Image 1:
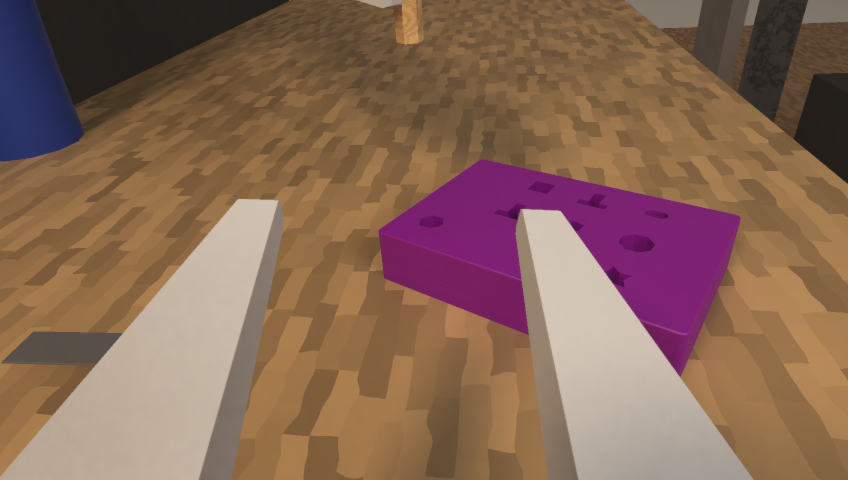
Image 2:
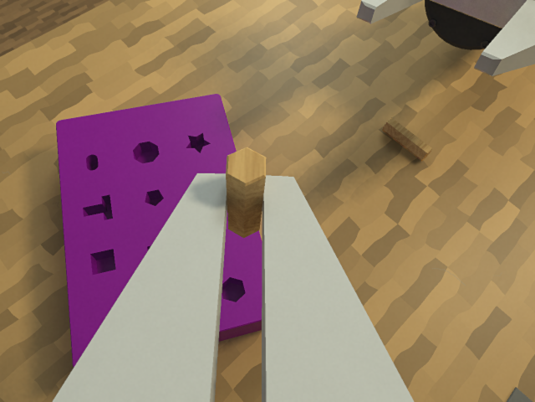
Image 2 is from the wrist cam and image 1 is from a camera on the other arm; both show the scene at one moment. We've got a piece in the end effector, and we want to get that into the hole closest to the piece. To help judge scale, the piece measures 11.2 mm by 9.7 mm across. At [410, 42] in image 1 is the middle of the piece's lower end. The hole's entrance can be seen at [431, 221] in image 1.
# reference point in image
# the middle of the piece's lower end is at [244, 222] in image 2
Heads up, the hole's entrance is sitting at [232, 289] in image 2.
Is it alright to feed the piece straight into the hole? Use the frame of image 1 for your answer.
Not yet. Twist the piece 15.7° counterclockwise, as seen from its upper end. Shift the piece 4.2 mm right and 1.9 mm farther from the camera. Then guide it straight in.
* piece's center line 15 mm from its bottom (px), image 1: [407, 2]
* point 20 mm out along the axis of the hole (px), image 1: [429, 184]
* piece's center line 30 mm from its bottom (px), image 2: [245, 174]
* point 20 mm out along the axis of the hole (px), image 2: [232, 277]
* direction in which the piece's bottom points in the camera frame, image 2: [-0.06, 0.45, 0.89]
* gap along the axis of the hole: 84.7 mm
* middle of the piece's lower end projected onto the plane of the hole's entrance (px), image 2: [241, 291]
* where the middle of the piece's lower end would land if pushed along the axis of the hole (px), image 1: [423, 224]
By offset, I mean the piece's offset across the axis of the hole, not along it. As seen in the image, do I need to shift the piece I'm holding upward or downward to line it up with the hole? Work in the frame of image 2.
upward
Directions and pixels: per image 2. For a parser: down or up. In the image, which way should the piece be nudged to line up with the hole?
up
